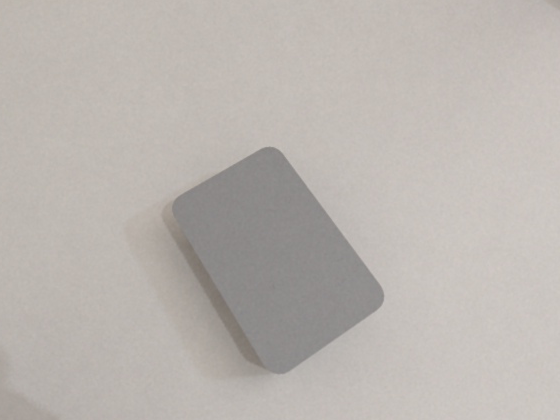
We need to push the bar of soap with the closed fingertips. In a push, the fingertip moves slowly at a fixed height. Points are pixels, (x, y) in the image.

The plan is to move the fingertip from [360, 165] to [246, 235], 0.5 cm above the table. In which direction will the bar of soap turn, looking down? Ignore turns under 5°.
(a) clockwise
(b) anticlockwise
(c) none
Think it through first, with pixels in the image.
In the image, it goes mostly left.
The center of mass is at [274, 257].
The push's line passes above the center of mass.
Pushing left, above the center of mass, turns it counterclockwise.
Answer: b
